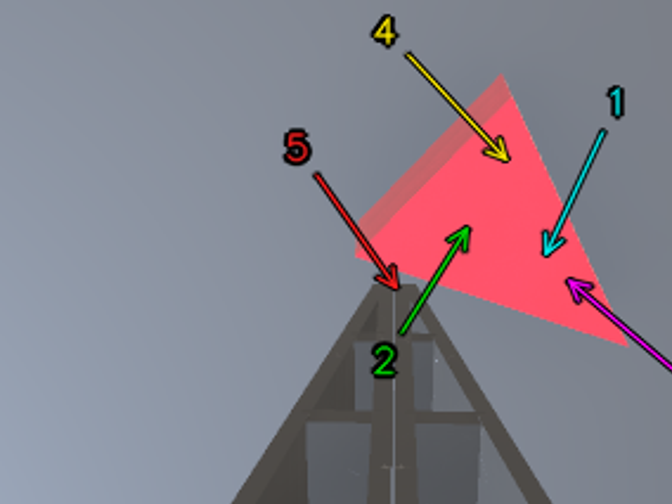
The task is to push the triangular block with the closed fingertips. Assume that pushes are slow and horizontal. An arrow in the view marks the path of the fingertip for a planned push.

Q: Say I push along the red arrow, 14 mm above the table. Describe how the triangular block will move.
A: It slides, and turns counterclockwise by about 30° (seen from above).
